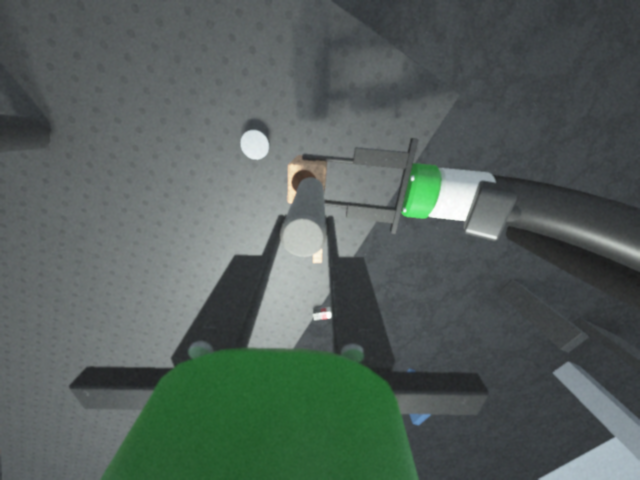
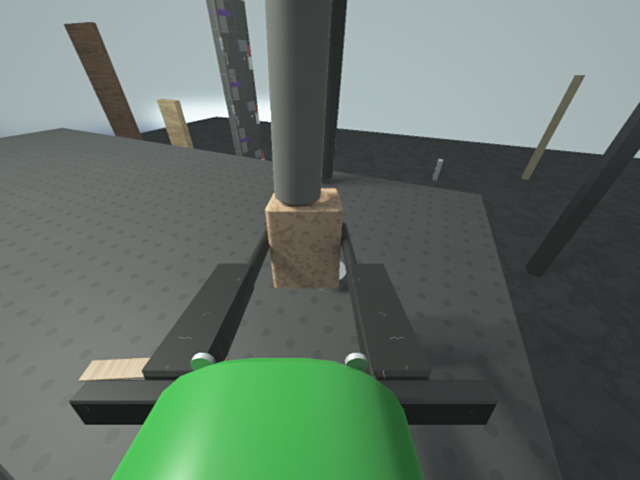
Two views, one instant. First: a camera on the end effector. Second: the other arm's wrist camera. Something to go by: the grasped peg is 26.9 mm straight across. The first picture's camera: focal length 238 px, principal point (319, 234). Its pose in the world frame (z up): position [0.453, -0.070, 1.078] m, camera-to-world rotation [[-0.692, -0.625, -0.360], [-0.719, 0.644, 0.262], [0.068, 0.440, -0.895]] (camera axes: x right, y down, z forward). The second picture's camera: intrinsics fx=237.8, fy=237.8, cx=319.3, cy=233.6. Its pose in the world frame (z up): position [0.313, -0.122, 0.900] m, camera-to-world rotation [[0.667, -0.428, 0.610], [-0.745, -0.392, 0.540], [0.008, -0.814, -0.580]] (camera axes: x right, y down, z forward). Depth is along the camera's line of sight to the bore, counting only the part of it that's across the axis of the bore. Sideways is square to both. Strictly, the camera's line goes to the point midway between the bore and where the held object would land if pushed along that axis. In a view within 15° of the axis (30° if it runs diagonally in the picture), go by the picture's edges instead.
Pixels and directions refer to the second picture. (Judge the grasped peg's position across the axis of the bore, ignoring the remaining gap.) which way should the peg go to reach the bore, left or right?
right
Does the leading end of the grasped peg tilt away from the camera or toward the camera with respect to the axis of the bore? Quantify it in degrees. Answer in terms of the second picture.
away, 4°
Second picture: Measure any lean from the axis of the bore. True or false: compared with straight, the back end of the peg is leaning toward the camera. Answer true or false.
true
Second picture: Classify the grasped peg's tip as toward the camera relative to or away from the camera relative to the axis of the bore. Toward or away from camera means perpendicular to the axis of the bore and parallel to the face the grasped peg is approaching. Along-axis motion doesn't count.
toward
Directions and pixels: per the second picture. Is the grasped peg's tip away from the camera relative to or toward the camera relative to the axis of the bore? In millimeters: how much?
toward, 7 mm
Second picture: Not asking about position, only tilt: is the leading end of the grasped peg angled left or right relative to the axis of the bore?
left
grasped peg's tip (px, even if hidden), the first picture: (310, 190)
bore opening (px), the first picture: (304, 182)
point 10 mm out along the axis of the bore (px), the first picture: (302, 185)
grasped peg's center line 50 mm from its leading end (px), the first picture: (308, 203)
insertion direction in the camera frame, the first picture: [0.07, -0.44, 0.90]
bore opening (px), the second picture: (309, 195)
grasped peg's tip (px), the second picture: (297, 198)
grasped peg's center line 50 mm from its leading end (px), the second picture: (298, 101)
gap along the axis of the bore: 1 mm
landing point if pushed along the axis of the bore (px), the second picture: (297, 199)
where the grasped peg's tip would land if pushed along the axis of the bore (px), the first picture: (310, 189)
